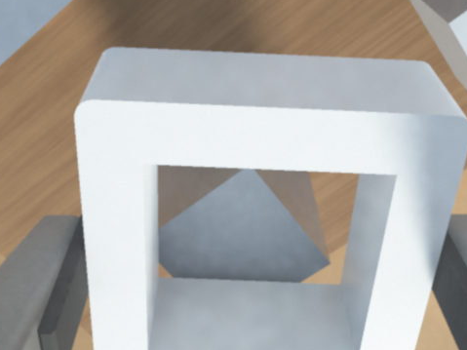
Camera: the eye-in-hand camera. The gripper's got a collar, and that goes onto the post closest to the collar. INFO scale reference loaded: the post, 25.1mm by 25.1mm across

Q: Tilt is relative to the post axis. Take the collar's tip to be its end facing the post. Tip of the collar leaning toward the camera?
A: Yes
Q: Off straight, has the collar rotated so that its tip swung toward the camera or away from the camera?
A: Toward the camera
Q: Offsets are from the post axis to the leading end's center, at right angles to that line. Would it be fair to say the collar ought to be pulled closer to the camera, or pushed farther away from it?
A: pushed
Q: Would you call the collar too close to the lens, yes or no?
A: Yes
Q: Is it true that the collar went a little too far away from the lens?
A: No
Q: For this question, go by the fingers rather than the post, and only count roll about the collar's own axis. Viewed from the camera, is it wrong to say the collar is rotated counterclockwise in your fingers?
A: Yes
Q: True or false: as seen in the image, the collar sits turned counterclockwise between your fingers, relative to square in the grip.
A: False
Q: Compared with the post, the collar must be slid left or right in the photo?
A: Left
